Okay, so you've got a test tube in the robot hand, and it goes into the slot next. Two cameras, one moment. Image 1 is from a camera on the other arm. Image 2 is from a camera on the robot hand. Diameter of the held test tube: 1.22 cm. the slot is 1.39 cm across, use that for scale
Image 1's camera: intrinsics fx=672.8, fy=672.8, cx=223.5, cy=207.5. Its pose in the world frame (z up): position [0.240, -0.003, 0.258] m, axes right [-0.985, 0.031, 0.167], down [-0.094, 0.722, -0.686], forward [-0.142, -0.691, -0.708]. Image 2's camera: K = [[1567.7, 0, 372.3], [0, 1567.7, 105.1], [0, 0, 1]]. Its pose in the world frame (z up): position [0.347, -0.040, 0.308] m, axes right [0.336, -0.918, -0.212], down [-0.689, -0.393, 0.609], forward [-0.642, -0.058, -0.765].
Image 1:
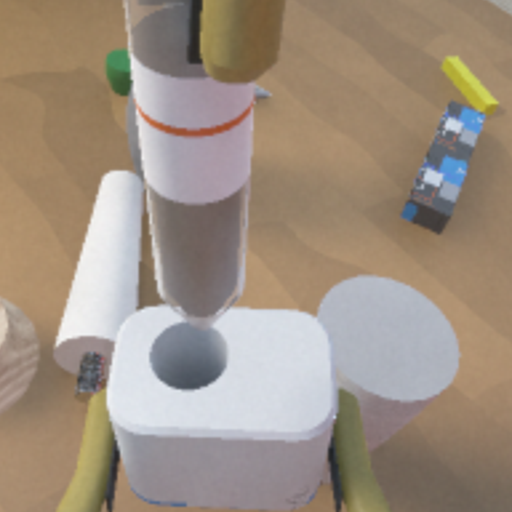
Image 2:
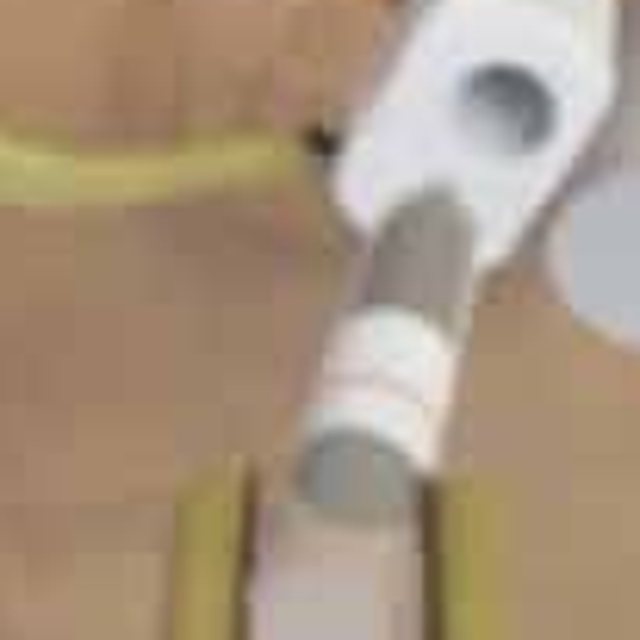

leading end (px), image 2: [443, 185]
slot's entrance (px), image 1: [189, 354]
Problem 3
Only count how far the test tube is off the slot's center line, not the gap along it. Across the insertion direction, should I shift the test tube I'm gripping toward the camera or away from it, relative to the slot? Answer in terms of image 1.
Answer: I should shift it away from the camera.
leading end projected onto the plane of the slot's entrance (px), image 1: [205, 378]
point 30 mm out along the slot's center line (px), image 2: [481, 246]
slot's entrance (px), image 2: [503, 112]
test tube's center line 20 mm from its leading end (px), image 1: [199, 238]
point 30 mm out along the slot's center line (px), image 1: [179, 241]
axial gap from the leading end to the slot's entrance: 16.9 mm
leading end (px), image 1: [202, 322]
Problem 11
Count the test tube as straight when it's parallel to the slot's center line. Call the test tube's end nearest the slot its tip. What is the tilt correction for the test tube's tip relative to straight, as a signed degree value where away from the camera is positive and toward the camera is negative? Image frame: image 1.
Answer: -2°
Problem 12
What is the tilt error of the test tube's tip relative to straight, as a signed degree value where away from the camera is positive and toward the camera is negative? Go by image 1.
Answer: +2°
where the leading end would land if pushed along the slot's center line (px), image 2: [458, 114]
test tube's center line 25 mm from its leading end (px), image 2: [406, 312]
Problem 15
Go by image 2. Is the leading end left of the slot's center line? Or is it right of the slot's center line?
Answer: left
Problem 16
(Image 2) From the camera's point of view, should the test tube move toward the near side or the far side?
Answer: Toward the near side.
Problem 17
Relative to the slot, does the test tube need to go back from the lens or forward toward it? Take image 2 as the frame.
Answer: Forward toward the lens, 1.5 mm.
